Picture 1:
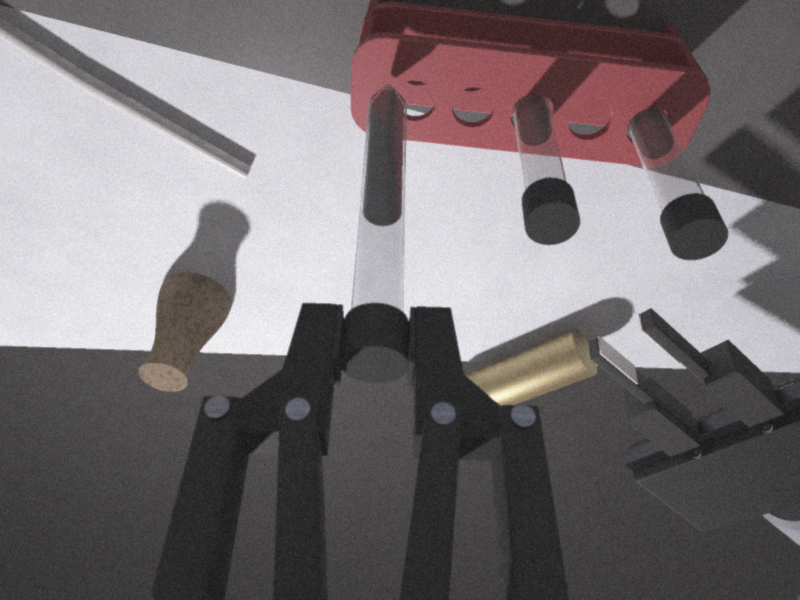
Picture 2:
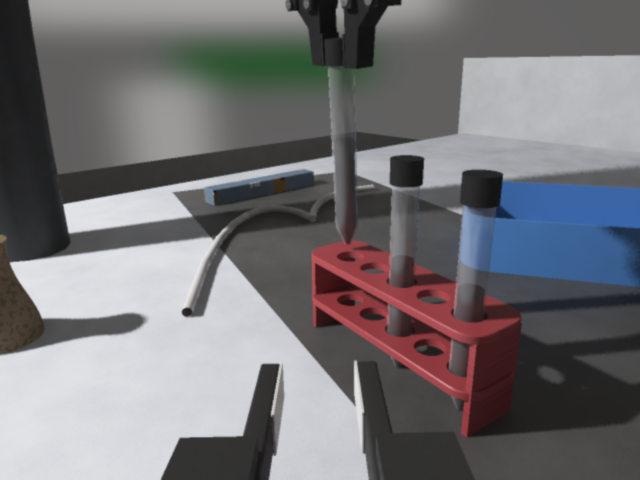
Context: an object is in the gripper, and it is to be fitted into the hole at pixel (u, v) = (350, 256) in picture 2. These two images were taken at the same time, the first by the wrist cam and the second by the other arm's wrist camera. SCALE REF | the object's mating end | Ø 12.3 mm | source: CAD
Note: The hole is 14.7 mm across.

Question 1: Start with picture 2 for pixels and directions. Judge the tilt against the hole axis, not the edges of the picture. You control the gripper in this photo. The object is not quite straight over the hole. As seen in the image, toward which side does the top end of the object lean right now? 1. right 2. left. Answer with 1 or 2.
2
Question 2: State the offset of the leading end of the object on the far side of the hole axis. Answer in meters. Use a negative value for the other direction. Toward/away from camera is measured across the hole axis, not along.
0.0104
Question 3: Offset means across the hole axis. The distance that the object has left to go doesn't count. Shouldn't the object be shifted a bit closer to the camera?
Yes
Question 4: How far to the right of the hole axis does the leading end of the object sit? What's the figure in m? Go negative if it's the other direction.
-0.0014
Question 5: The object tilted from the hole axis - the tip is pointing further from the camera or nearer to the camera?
further
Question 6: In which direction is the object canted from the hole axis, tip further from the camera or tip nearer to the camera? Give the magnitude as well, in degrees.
further, 6°
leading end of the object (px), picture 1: [388, 88]
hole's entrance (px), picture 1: [414, 101]
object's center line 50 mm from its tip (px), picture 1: [383, 189]
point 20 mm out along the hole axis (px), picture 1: [411, 132]
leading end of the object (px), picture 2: [347, 244]
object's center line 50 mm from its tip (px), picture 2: [344, 157]
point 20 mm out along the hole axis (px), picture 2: [350, 221]
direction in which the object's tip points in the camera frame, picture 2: [0.06, 0.90, 0.43]
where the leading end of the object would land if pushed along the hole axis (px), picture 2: [347, 249]
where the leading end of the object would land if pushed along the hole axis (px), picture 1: [389, 83]
